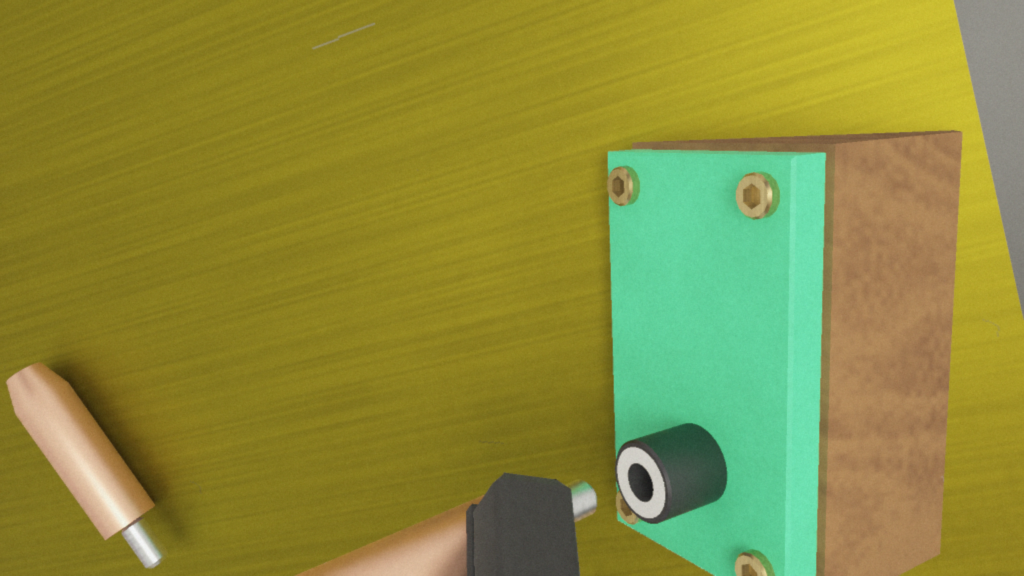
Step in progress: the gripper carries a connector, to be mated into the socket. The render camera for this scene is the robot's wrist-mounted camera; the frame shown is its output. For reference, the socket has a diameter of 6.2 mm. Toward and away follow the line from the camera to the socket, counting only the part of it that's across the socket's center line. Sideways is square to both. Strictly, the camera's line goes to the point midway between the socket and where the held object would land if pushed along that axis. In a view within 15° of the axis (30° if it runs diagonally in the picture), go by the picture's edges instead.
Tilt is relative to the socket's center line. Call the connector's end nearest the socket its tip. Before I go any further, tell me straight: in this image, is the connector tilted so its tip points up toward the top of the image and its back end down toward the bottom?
Yes

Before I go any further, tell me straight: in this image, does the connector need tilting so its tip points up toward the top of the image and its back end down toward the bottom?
No
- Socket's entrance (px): (640, 482)
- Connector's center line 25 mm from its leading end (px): (446, 560)
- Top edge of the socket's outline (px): (633, 463)
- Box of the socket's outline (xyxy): [627, 462, 653, 502]
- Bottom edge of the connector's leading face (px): (593, 507)
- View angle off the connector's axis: 57°
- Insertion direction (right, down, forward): [0.84, -0.15, 0.52]
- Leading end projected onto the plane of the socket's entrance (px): (637, 478)
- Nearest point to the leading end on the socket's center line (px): (591, 499)
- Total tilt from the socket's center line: 5°
